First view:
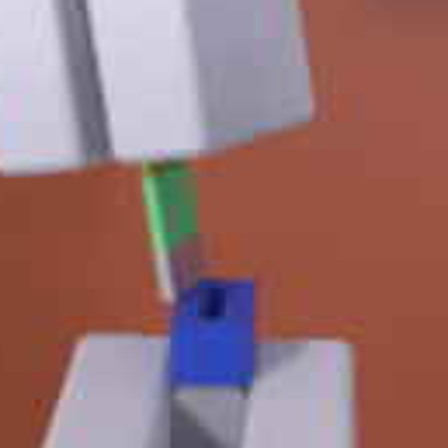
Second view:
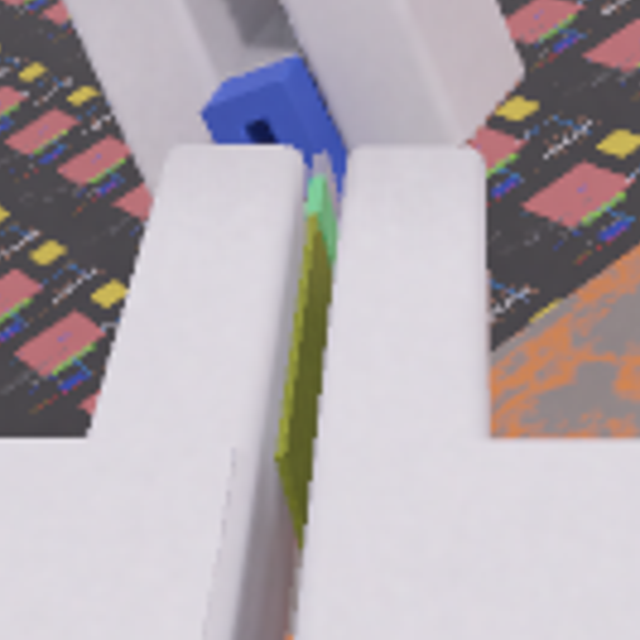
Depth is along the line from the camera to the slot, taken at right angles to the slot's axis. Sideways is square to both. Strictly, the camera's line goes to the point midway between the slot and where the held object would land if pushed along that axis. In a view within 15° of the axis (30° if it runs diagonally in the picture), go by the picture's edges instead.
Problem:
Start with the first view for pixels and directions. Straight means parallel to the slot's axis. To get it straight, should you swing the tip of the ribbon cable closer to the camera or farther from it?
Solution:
farther
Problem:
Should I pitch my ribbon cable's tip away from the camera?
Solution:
Yes.
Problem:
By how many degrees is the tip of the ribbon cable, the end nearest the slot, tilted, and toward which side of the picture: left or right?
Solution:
9° to the right
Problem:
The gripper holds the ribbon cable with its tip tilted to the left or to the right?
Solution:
The tip is tilted to the right.
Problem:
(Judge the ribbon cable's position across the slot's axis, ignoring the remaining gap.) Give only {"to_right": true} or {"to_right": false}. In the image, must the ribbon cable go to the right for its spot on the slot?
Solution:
{"to_right": true}
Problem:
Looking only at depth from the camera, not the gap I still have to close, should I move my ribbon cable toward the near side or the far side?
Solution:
Toward the near side.
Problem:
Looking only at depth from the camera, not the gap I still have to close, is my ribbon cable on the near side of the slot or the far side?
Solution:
It's on the far side.
